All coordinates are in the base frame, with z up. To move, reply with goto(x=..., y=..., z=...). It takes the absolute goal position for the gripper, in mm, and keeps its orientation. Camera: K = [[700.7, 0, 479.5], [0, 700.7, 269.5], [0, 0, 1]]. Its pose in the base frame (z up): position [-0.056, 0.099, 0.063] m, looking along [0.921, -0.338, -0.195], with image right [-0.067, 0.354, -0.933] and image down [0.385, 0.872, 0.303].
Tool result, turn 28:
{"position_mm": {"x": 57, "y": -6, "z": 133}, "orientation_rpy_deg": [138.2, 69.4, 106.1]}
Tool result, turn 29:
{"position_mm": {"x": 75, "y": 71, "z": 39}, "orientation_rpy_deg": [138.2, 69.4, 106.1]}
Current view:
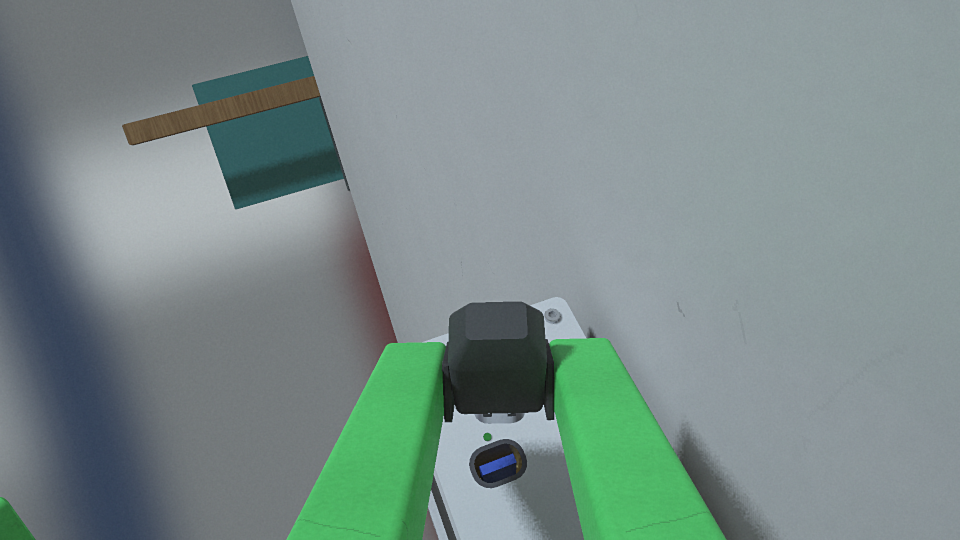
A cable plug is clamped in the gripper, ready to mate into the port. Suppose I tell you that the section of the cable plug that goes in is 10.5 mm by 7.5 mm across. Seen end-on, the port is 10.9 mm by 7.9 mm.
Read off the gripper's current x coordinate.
75

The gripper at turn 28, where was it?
{"x": 57, "y": -6, "z": 133}

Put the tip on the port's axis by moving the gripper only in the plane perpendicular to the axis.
goto(x=75, y=72, z=40)
